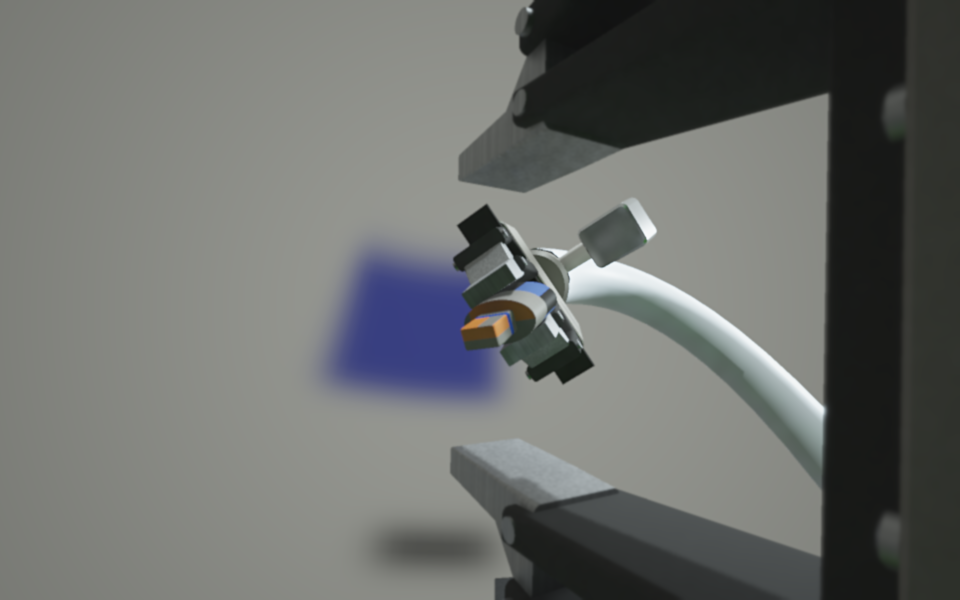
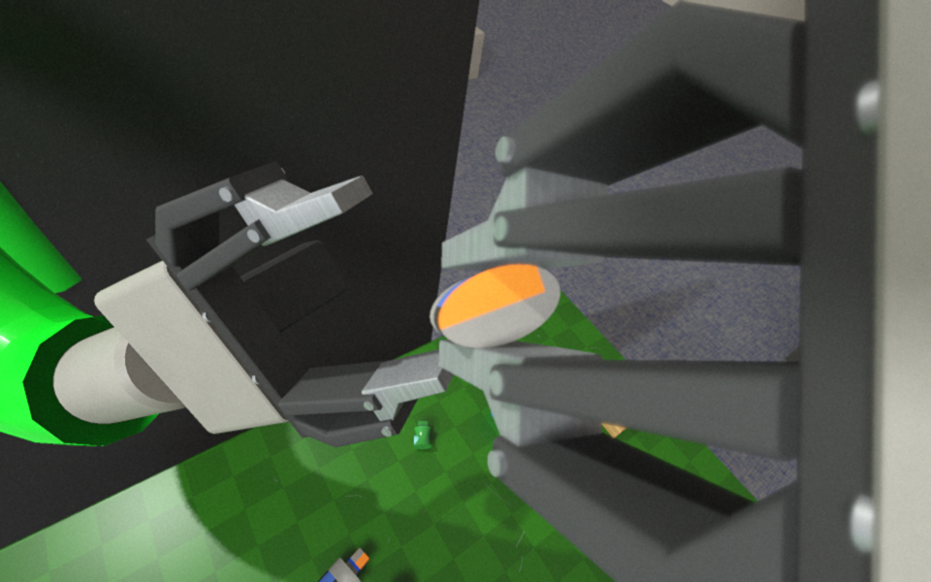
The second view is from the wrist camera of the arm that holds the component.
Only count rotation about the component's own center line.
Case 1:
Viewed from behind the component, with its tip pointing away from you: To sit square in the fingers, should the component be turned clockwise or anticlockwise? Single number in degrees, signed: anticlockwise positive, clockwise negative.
-21
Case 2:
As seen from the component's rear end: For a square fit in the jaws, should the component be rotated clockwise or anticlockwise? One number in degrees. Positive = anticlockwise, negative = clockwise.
-21
